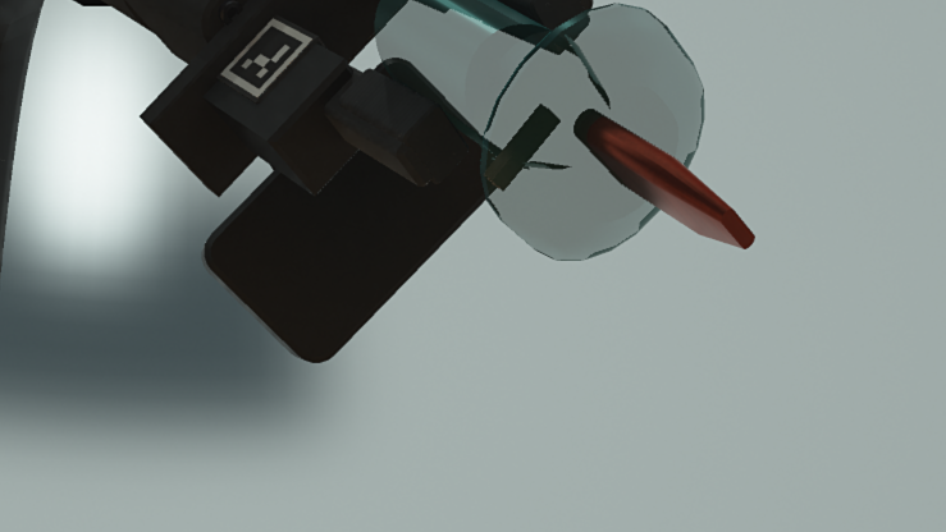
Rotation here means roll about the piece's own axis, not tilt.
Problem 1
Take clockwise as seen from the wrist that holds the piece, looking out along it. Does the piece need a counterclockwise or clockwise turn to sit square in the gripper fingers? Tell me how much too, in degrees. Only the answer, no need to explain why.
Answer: Counterclockwise, 10°
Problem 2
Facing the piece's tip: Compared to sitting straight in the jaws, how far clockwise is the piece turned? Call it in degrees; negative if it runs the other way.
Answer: -10
